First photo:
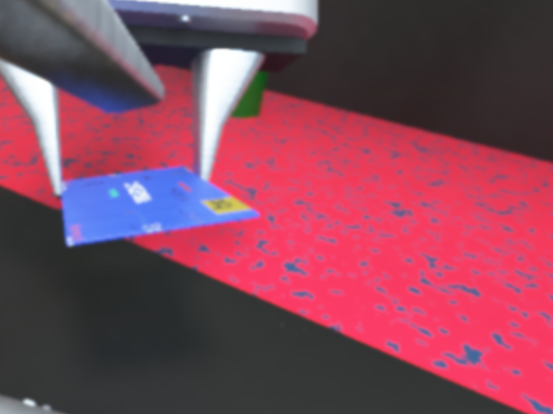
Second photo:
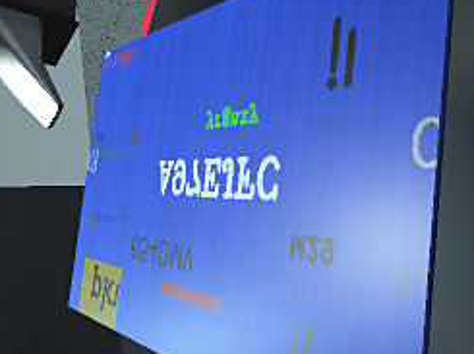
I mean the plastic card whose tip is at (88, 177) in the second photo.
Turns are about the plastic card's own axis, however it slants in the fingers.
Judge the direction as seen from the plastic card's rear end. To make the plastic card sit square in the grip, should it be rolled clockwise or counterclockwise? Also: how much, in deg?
counterclockwise, 8°
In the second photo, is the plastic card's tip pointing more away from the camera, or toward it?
away
